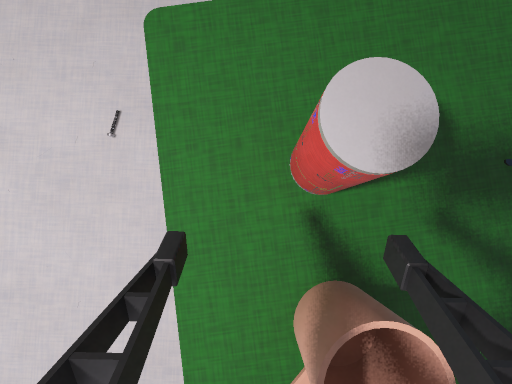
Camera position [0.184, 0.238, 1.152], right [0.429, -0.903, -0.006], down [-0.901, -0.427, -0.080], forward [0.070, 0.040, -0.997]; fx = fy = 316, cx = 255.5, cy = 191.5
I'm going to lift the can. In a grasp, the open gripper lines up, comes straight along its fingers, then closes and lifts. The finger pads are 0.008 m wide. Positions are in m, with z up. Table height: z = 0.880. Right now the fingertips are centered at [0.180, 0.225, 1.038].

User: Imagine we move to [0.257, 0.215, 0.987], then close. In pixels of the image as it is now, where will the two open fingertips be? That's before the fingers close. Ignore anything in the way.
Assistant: [288, 111] and [420, 113]

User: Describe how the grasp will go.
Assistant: It's held firmly, and lifts cleanly.
